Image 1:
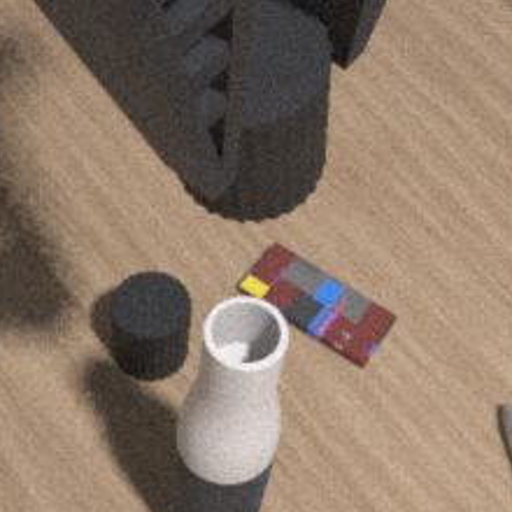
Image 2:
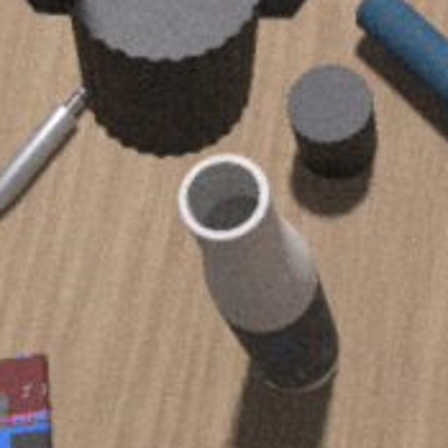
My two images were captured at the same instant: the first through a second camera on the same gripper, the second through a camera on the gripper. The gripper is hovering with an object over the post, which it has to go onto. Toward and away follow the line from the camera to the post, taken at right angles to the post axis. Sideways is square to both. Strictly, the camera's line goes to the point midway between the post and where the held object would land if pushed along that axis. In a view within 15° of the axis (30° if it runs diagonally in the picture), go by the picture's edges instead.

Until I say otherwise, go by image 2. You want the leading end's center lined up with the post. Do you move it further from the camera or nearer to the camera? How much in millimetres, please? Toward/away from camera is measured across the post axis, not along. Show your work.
Image 2: leading end at (167, 81), post at (223, 196)
Image 1: leading end at (250, 155), post at (246, 331)
Let g be the gap along the axis, d the offset away from image 2's camera, and s the offset to the right in image 2
s ≈ 0.0 mm
In image 2 it looks 15.5 mm out along the axis: 0.41 g + 0.91 d = 15.5
In image 1 it looks 23.7 mm out along the axis: 0.5 g - 0.13 d - 0.86 s = 23.7
Solving: g = 46.4 mm, d = -3.9 mm
Answer: further, 3.9 mm
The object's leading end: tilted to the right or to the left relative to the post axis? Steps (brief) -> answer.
Leading end at (167, 81)
10 mm back along its center line: (166, 40)
If it were straight, that would be at (148, 41)
The difference has a component of 16.5 px to the right
At about 8.77 px/mm, that's 16.5 / 8.77 = 1.9 mm
Its upper end leans asin(1.9 / 10) = 11° that way, so its leading end points to the left
Answer: left
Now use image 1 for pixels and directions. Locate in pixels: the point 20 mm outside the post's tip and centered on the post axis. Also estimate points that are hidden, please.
(257, 269)
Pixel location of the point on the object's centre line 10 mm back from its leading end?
(247, 116)
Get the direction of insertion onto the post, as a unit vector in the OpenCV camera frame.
[-0.16, 0.53, 0.84]
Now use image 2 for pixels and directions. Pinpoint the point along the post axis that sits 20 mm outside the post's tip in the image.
(198, 145)
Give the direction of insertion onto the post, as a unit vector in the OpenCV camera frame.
[0.16, 0.37, 0.91]
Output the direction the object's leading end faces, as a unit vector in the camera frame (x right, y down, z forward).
[-0.04, 0.39, 0.92]
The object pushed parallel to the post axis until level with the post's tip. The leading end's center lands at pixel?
(232, 215)
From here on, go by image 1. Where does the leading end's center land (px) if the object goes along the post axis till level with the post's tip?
(225, 325)
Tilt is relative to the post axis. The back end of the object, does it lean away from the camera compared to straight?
No
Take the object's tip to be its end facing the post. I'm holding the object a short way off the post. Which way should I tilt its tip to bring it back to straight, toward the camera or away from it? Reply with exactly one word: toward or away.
toward
